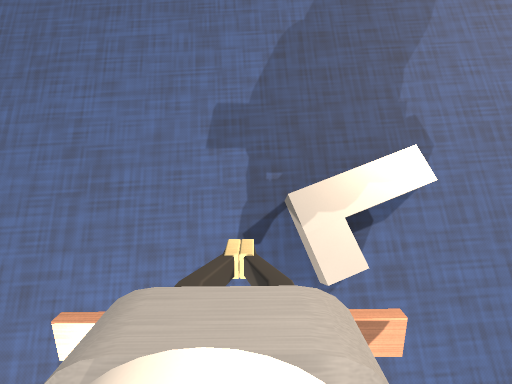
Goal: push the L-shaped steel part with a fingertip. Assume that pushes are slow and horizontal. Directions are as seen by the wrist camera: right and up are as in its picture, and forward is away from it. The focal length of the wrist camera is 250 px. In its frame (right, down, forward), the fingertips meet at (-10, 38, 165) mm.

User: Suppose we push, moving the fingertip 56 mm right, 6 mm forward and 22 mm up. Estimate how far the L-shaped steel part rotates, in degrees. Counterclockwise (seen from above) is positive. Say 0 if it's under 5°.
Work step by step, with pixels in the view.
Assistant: The push goes from (241, 250) to (323, 216).
In the view, it goes mostly right.
The center of mass is at (351, 205).
The push's line passes through the center of mass.
Pushing right, through the center of mass, slides it with almost no turn.
Answer: 0
